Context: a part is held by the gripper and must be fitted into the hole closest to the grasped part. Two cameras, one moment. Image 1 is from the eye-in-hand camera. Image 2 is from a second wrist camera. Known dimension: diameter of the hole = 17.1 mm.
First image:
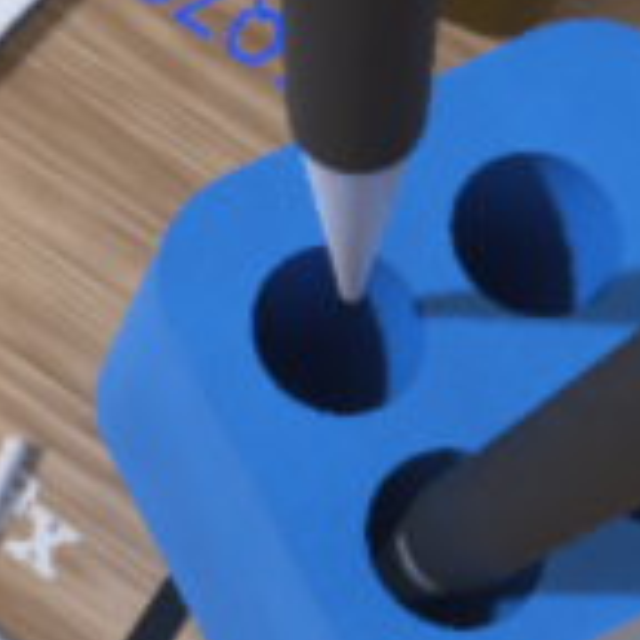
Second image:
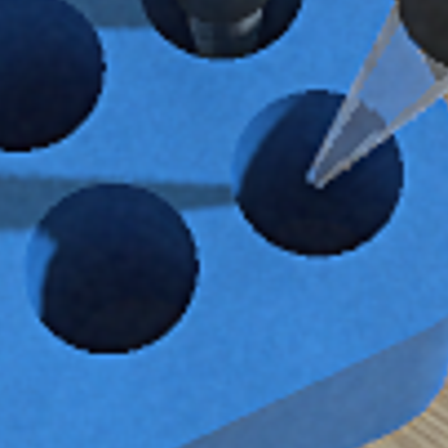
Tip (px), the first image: (351, 292)
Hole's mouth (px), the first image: (338, 329)
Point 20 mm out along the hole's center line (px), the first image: (386, 272)
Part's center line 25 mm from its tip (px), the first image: (353, 211)
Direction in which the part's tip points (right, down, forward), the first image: [0.20, 0.32, 0.92]
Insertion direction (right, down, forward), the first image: [0.00, 0.32, 0.95]
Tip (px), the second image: (317, 176)
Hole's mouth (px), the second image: (317, 172)
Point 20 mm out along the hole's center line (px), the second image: (321, 110)
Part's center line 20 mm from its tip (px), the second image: (367, 117)
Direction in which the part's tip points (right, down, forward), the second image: [-0.20, 0.30, 0.93]
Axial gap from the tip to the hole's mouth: 5.8 mm
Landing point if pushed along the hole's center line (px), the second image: (316, 193)
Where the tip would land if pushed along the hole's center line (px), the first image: (338, 307)

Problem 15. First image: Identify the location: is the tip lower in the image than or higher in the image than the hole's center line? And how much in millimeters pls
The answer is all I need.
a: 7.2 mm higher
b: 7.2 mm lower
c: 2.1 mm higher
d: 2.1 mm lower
c

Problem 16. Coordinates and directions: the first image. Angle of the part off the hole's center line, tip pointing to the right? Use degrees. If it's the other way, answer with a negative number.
+12

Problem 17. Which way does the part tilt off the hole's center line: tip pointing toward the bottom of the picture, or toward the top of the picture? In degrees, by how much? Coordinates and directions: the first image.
Down, 1 degree

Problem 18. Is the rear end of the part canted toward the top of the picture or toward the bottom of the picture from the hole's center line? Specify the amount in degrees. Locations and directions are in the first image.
Up, 1 degree
